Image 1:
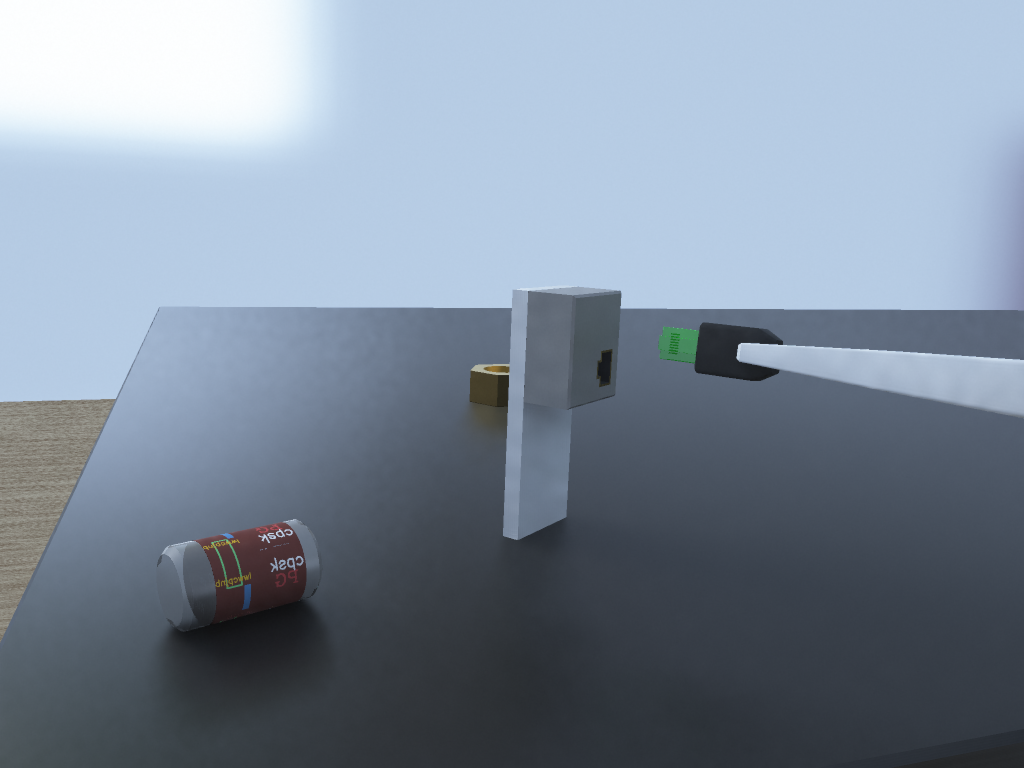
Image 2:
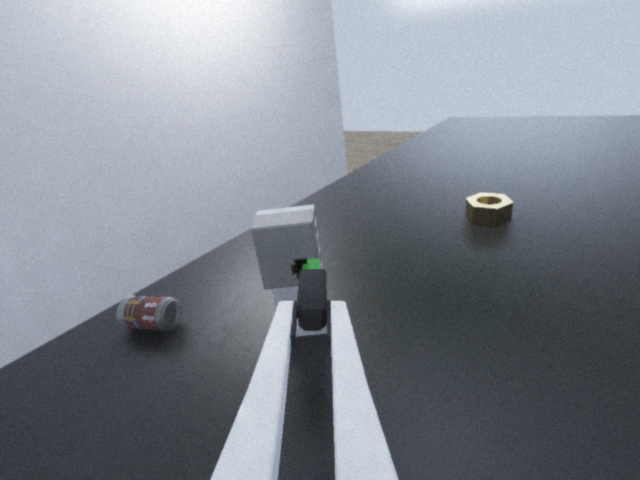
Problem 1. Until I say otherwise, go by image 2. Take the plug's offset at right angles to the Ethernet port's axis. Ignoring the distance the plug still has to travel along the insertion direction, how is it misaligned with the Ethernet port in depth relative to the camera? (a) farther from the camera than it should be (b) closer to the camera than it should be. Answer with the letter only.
b
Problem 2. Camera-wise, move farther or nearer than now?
Farther
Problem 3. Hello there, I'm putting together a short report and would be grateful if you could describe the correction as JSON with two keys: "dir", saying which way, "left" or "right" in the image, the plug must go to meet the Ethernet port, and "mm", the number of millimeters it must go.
{"dir": "left", "mm": 6}
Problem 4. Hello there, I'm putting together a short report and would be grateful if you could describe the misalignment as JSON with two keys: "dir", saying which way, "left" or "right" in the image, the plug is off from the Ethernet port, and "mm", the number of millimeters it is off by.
{"dir": "right", "mm": 6}
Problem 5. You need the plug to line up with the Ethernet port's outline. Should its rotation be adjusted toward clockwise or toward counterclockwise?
It should be adjusted toward counterclockwise.
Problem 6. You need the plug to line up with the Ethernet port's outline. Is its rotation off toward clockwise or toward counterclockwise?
It's off toward clockwise.
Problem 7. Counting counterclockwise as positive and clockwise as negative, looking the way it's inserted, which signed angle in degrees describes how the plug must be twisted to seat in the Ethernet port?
7°
